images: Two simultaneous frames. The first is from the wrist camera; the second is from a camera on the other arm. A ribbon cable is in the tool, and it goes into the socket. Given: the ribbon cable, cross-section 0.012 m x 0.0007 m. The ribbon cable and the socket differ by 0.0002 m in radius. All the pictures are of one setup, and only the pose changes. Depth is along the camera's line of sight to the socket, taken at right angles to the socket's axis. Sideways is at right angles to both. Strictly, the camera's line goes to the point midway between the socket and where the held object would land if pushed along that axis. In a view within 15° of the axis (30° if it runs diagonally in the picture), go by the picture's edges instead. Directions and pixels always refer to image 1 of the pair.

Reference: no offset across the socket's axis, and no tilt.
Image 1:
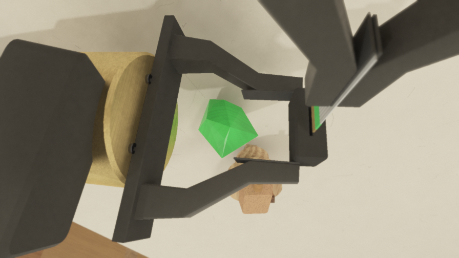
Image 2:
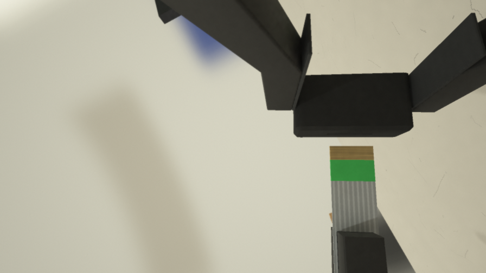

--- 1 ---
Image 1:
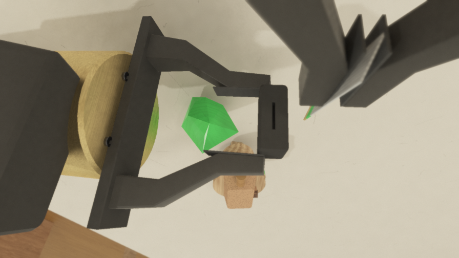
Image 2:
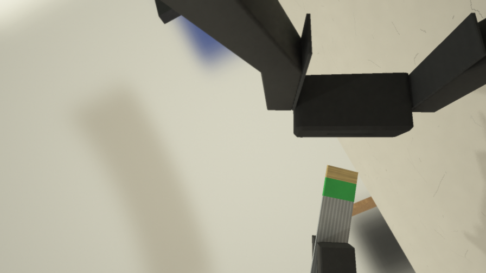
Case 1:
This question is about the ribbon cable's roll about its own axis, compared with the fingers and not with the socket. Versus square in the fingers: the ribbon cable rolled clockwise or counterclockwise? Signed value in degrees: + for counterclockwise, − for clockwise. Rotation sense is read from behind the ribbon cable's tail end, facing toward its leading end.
-25
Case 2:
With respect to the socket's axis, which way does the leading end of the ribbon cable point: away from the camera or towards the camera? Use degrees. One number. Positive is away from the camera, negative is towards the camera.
+10
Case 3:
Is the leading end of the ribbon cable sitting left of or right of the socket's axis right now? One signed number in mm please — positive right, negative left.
+12.2
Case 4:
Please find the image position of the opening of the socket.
(273, 115)
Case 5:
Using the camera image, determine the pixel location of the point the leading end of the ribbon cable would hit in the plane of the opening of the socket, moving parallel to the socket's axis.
(305, 115)
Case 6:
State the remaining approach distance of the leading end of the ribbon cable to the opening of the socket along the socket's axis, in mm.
9.2 mm

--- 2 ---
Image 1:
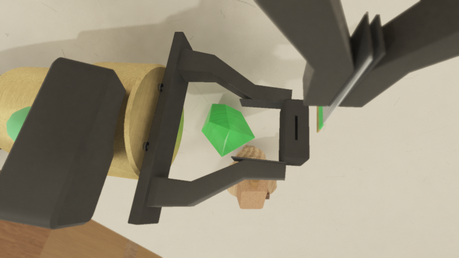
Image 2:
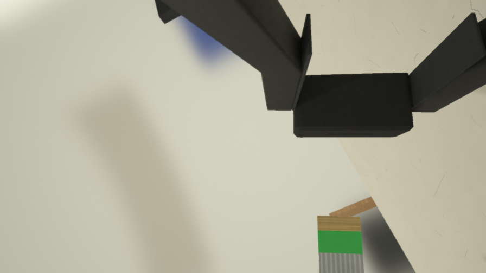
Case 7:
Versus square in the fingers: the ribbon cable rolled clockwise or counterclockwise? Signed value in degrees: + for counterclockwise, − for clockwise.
-3
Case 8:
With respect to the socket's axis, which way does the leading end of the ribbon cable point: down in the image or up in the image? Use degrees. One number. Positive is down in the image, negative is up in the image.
0
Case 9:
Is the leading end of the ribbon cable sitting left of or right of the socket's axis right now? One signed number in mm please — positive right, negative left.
+3.5
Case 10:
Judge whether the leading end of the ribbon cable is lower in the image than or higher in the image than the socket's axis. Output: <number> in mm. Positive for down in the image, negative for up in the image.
+3.9
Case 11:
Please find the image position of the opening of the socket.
(296, 127)
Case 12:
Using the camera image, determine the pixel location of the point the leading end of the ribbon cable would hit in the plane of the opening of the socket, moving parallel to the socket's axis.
(304, 134)
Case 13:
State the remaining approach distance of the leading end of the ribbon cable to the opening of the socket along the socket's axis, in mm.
23.6 mm

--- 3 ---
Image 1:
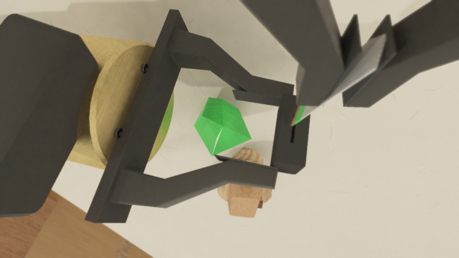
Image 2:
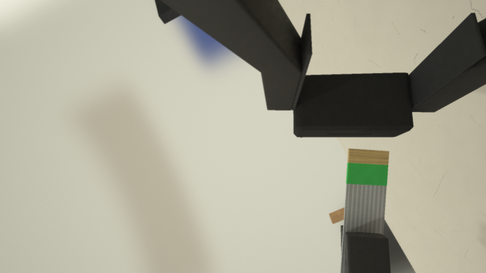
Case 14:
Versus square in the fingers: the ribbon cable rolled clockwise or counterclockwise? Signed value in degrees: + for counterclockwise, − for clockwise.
-21
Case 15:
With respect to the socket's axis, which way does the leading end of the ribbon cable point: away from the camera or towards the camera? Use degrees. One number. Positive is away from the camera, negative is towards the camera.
+1
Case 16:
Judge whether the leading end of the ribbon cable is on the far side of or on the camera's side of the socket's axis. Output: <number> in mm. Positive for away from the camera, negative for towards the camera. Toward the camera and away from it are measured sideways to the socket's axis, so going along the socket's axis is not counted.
+4.6
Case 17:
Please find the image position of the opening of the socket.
(293, 127)
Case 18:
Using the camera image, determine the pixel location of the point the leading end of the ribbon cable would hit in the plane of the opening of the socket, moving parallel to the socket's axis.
(294, 116)
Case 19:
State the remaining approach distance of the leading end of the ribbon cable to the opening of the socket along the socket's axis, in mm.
4.6 mm
